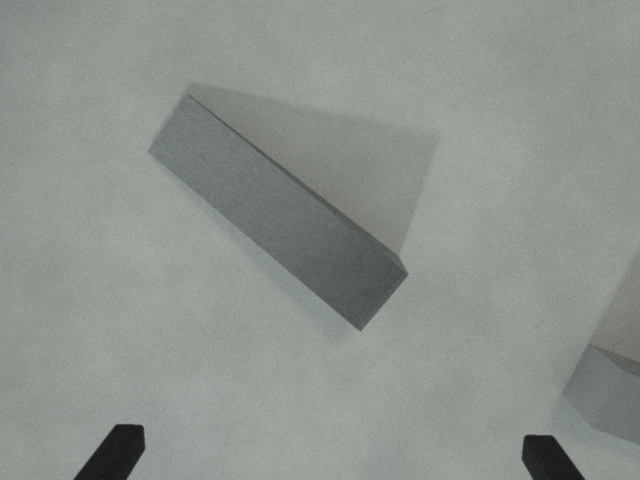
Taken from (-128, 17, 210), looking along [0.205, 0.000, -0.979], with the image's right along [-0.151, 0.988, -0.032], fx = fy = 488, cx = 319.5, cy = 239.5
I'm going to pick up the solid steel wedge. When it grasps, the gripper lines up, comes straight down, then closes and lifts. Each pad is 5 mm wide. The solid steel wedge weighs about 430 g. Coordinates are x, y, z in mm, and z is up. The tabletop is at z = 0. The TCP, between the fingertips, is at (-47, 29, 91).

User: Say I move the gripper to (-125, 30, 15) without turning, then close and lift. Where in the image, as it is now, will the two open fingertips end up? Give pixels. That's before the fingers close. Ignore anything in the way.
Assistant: (237, 148) and (500, 150)

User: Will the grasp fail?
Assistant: Yes
